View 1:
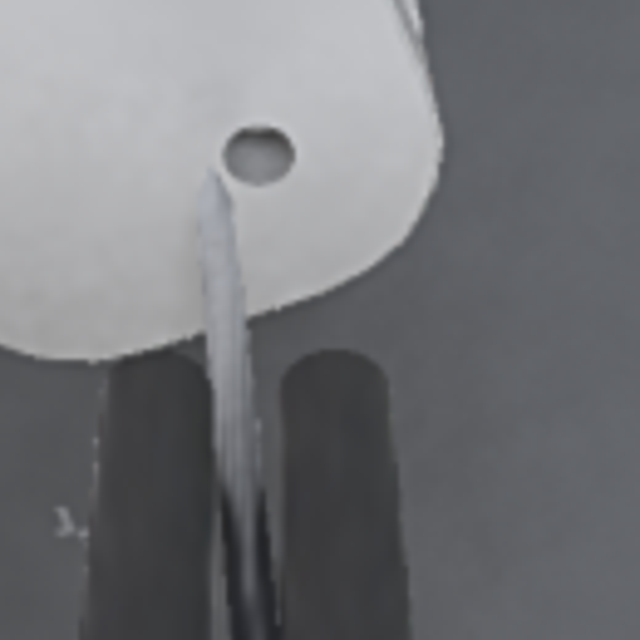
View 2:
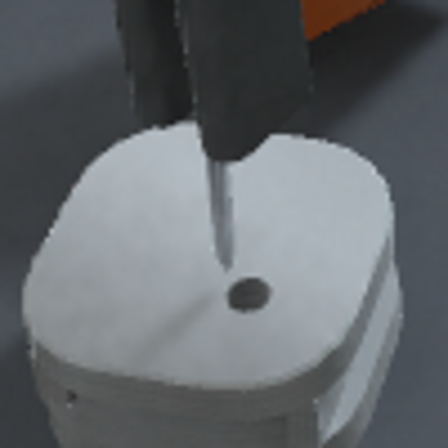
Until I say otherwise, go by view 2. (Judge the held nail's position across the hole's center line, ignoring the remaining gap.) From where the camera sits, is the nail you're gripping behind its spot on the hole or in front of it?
Behind
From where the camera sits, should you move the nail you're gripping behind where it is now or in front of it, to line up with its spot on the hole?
In front
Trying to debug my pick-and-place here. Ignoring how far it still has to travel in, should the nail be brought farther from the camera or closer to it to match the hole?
Closer
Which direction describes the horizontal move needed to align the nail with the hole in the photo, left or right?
Right
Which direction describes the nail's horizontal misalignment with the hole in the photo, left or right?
Left
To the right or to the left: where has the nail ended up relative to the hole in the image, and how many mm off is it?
To the left, 1.5 mm
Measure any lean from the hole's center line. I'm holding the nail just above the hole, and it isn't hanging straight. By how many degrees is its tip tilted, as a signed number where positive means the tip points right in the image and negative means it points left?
-2°
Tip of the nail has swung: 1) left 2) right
1
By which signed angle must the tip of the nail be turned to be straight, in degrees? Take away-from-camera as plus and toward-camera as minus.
-2°
